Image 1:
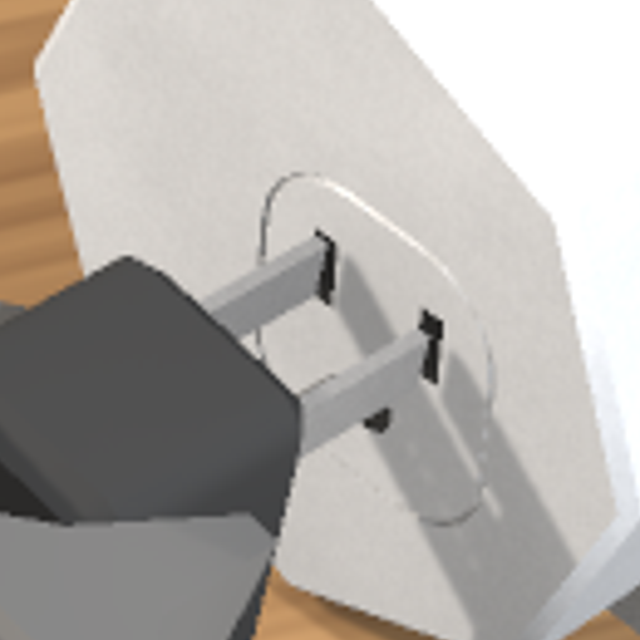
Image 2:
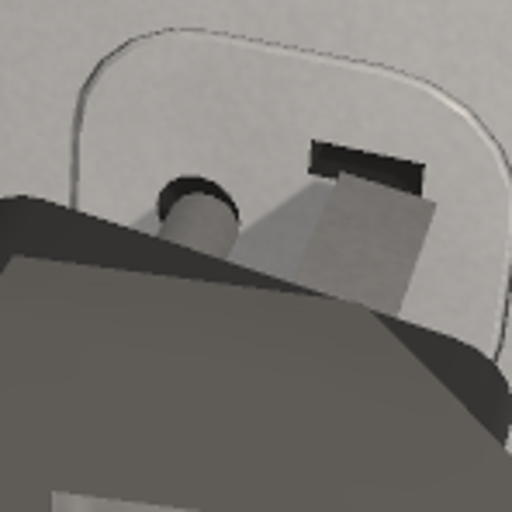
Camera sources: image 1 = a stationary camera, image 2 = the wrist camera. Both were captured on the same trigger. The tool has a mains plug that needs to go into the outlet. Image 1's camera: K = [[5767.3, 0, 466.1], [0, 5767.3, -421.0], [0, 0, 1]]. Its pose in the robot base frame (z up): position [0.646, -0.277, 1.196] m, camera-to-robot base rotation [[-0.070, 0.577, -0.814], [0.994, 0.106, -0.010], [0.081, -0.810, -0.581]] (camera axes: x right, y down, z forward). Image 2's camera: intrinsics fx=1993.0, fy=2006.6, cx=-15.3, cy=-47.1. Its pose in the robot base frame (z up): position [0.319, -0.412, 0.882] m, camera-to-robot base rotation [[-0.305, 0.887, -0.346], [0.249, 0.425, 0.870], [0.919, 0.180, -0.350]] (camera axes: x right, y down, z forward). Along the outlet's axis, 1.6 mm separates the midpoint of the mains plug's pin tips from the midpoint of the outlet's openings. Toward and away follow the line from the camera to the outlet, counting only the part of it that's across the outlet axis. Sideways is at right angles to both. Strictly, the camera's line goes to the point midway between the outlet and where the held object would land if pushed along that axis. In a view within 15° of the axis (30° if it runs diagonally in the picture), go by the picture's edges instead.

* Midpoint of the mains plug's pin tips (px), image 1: [358, 350]
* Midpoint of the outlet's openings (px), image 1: [371, 351]
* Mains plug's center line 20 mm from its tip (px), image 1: [185, 453]
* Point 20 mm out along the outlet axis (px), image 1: [201, 459]
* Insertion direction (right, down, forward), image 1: [0.70, -0.37, 0.61]
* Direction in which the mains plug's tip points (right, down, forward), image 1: [0.71, -0.34, 0.62]
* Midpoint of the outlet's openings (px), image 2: [281, 233]
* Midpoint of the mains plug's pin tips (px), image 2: [290, 249]
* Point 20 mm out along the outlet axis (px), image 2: [189, 409]
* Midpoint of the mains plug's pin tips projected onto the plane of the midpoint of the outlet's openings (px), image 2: [296, 236]
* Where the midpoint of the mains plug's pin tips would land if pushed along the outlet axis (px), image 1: [372, 342]
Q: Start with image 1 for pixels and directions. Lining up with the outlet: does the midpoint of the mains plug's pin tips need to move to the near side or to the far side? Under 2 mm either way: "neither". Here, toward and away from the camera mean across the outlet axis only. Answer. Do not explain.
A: neither
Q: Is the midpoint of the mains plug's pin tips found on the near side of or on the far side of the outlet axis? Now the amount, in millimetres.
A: 0.8 mm to the near side
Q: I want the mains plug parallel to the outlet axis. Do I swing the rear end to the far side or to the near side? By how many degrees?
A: 0.8° to the far side
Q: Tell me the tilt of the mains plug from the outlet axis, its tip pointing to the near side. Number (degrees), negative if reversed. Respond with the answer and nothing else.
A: -0.8
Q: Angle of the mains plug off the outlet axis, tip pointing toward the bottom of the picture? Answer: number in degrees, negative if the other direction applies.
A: +1.4
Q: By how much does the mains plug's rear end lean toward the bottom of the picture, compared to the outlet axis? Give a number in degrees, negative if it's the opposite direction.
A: -1.4
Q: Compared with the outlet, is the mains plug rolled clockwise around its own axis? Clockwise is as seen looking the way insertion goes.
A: Yes
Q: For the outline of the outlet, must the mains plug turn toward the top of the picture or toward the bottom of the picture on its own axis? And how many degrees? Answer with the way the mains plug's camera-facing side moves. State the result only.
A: 6.9° up
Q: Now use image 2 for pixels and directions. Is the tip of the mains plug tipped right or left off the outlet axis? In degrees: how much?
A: 1.2° left
